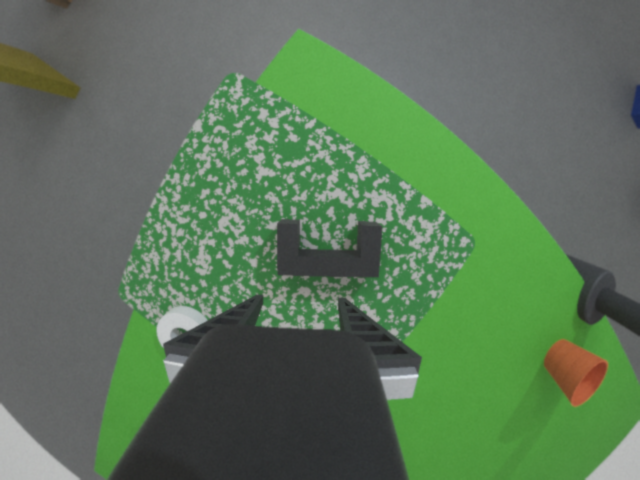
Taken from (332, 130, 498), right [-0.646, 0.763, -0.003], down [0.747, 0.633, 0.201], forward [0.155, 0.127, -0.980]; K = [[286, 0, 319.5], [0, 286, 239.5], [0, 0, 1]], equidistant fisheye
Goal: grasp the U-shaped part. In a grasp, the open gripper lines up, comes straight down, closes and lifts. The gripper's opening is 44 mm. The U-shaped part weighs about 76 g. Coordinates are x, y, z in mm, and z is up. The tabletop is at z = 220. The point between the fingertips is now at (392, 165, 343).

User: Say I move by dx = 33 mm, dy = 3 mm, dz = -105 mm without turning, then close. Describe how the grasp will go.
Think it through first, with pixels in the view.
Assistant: Open fingertips: (266, 281) and (311, 283)
Their height above the table: 18 mm
Way in: clear.
Between the pads: nothing. They close 9 mm to the side of it.
Answer: The fingers miss it, and close on air.

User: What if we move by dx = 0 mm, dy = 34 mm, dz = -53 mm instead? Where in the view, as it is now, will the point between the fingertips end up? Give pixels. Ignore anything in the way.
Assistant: (338, 298)

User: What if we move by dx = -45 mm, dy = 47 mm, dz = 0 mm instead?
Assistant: (408, 292)
